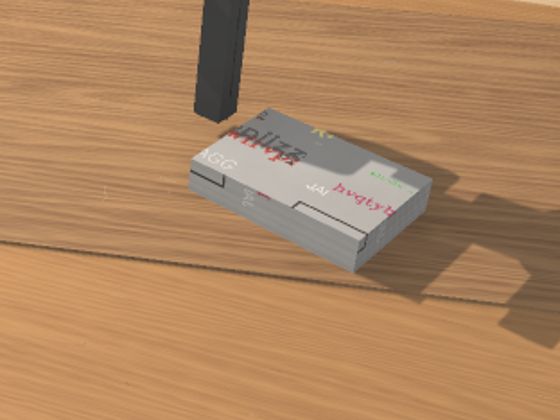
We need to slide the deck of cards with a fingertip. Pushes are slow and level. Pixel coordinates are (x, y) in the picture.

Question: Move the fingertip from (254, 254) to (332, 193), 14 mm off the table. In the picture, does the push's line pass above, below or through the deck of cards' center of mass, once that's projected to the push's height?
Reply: Below it

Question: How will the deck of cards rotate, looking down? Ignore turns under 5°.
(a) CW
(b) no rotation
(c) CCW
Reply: c
